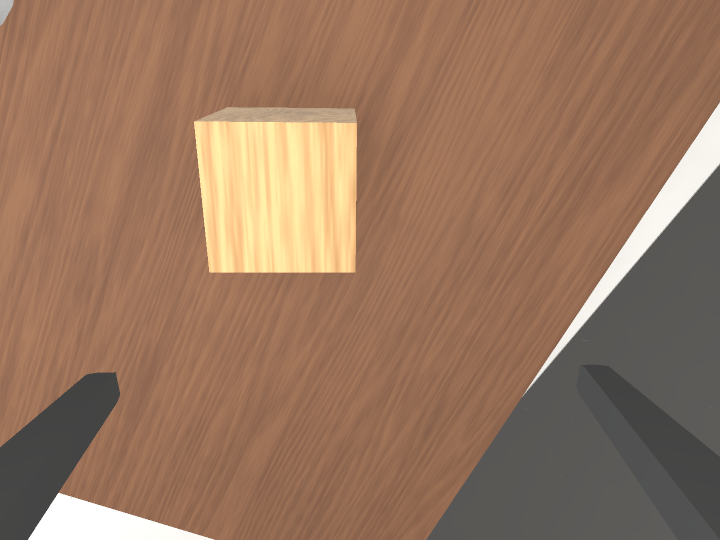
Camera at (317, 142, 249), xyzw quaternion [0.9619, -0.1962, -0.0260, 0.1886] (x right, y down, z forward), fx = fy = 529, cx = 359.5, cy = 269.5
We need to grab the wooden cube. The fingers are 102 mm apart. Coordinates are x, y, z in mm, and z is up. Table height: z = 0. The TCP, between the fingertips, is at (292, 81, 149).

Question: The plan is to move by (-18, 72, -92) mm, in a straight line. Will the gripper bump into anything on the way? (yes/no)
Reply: no

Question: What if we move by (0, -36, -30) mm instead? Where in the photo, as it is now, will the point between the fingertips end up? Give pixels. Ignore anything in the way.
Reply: (396, 416)

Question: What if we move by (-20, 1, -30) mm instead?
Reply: (282, 339)
